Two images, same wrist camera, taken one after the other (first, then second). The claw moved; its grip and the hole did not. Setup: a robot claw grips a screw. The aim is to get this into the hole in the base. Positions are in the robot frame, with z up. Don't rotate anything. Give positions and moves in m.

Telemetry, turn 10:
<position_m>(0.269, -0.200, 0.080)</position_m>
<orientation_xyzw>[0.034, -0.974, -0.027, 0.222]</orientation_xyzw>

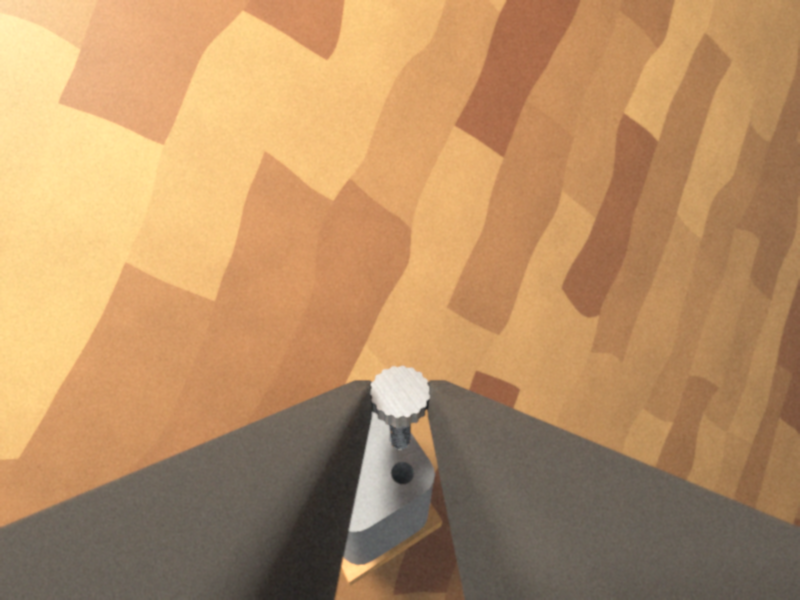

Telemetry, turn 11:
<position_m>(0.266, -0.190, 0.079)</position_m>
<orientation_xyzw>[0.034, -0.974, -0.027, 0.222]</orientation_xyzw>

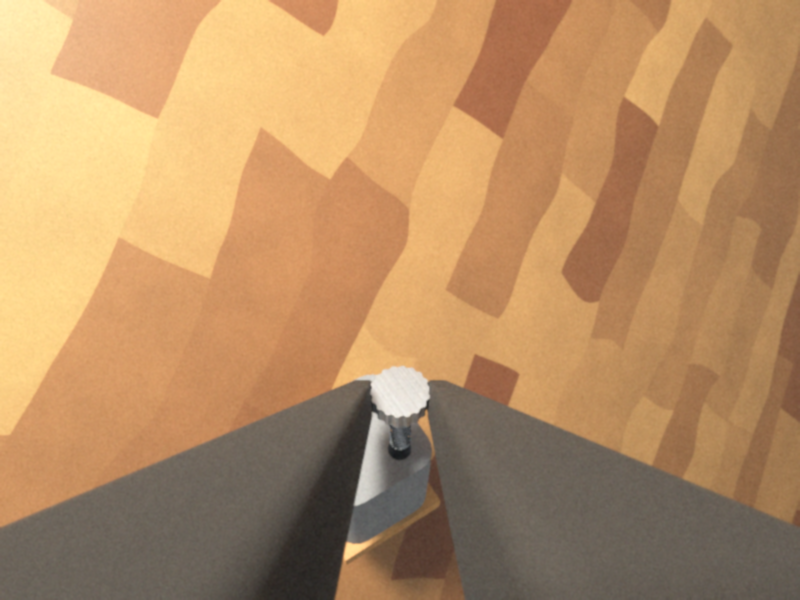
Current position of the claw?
(0.266, -0.190, 0.079)

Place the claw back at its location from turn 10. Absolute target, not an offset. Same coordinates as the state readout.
(0.269, -0.200, 0.080)
